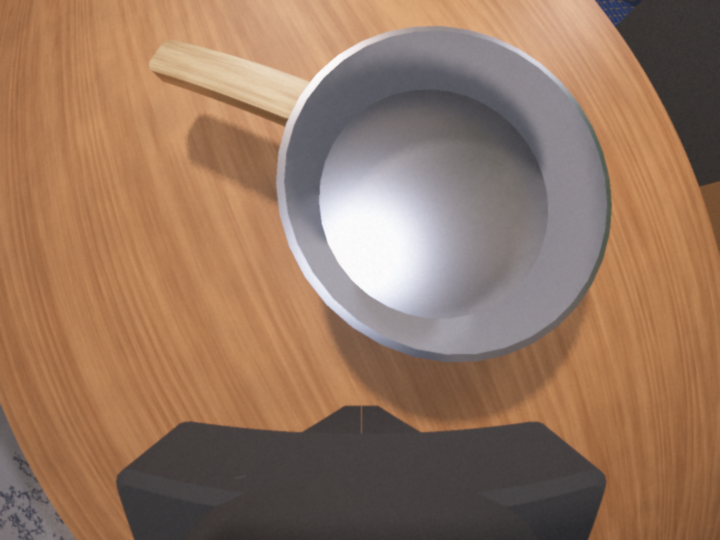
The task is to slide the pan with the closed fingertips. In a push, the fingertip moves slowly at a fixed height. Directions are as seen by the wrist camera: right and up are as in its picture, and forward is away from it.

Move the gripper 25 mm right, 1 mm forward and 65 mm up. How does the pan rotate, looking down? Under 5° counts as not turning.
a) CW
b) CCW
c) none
c

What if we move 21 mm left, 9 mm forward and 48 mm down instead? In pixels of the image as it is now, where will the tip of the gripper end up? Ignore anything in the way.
(321, 484)

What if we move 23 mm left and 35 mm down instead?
(315, 475)

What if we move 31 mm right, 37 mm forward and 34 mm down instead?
(413, 439)
